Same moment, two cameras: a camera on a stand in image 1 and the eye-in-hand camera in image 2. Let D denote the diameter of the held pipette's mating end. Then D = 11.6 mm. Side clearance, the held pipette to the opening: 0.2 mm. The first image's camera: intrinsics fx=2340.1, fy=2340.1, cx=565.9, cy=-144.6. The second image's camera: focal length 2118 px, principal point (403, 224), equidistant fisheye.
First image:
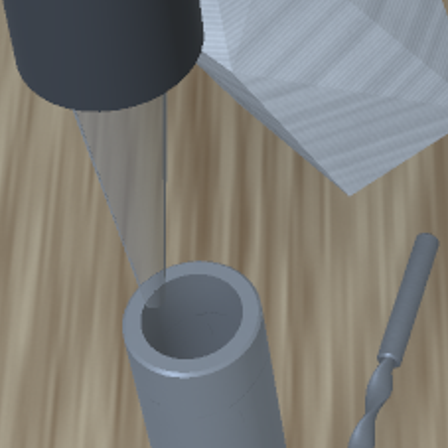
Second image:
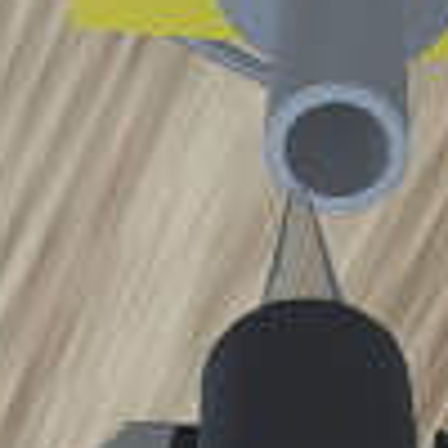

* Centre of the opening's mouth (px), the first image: (191, 316)
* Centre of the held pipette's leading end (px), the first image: (154, 300)
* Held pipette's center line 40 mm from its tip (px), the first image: (112, 55)
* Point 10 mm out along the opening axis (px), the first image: (181, 265)
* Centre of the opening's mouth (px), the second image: (337, 150)
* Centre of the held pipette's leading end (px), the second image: (298, 195)
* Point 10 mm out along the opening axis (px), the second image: (336, 191)
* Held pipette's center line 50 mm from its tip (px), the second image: (307, 437)
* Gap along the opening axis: 7.9 mm
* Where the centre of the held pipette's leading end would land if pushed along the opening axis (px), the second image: (300, 162)
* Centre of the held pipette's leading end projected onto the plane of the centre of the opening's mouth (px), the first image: (163, 339)

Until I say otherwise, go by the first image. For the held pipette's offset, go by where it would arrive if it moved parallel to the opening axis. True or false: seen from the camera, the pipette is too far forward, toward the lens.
True

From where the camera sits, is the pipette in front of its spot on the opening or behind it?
in front

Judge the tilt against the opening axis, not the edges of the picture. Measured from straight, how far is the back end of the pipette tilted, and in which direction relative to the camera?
3°, away from the camera

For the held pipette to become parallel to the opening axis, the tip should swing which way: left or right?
Right

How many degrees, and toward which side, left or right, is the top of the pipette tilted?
2 degrees, right

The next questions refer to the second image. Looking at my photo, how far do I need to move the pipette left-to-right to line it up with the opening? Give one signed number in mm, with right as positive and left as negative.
+4.0 mm

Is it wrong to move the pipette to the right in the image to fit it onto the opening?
No
